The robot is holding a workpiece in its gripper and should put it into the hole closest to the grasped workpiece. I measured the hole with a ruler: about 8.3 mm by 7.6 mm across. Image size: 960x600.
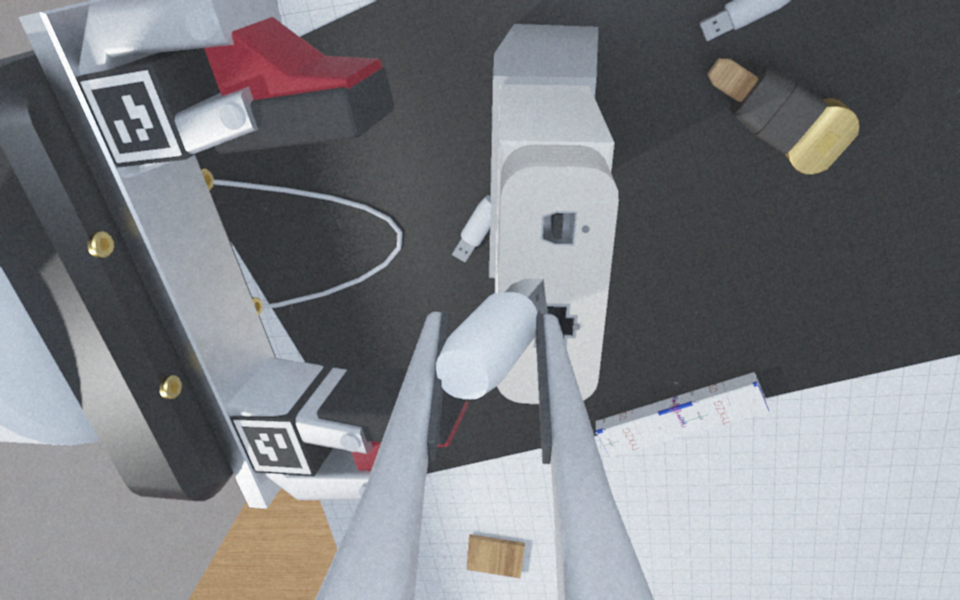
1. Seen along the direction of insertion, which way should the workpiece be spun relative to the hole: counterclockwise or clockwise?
It should be spun clockwise.
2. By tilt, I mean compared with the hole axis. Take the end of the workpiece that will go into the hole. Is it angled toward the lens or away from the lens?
Away from the lens
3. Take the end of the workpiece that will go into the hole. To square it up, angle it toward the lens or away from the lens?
Toward the lens
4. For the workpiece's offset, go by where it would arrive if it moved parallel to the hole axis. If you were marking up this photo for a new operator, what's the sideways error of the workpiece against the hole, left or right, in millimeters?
Left, 8.3 mm
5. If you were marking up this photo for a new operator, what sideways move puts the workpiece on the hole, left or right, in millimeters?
Right, 8.3 mm
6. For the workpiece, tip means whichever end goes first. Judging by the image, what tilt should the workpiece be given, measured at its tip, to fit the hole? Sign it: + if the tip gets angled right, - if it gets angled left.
-19°
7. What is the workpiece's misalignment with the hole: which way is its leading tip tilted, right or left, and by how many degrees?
Right, 19 degrees
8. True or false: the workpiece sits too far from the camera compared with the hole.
True
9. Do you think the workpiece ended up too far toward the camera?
No
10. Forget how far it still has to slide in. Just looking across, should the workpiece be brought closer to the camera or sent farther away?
closer
